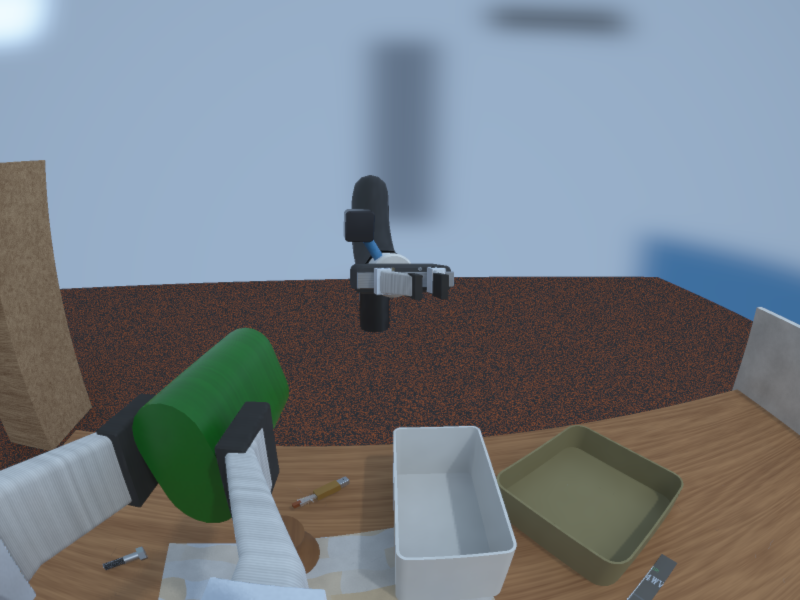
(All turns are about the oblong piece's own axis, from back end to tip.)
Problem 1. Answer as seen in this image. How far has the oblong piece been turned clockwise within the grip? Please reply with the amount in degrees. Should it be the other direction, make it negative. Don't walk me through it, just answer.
-18.4
